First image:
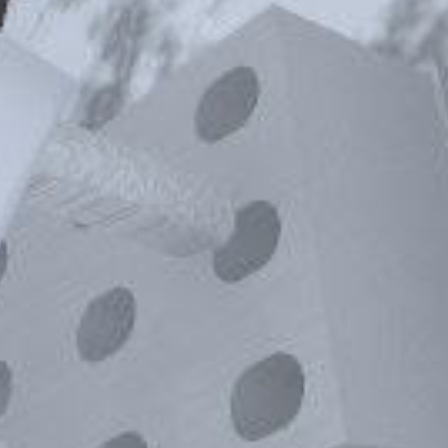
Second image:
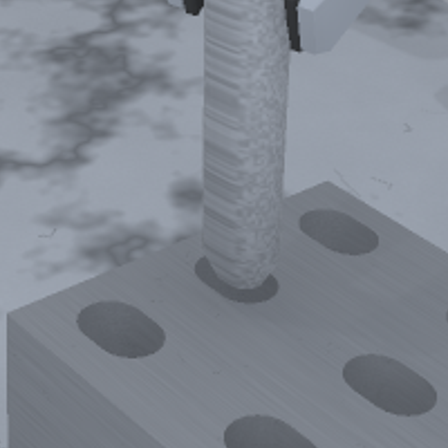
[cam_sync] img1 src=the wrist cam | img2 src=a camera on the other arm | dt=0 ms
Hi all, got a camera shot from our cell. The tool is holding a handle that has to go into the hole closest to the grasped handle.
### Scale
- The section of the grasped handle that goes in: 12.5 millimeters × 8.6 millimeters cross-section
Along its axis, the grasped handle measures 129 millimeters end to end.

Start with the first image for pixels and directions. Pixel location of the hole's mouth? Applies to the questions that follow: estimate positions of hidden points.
(245, 241)

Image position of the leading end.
(215, 230)

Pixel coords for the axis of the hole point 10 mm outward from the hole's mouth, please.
(189, 226)

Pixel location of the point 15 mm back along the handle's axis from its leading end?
(139, 199)

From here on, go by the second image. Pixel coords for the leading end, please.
(239, 277)

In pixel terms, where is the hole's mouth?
(236, 277)

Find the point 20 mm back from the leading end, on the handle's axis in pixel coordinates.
(243, 148)

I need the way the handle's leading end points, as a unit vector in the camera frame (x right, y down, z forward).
[0.01, 0.80, 0.60]

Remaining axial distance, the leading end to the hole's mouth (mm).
2.6 mm

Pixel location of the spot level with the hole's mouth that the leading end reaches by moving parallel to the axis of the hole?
(237, 291)

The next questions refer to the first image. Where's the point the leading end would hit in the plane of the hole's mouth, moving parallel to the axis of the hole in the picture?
(229, 234)

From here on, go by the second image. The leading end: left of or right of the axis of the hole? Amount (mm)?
0.5 mm right

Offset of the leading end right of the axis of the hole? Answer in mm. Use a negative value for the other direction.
0.5

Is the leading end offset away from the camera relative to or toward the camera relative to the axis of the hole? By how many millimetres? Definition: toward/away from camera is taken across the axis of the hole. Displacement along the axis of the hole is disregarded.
3.7 mm toward

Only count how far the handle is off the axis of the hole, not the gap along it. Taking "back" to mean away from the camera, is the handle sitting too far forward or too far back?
too far forward

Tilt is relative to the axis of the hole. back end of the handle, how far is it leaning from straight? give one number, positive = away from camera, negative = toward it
+5°

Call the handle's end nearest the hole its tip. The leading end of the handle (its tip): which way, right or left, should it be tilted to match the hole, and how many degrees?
Left, 6°
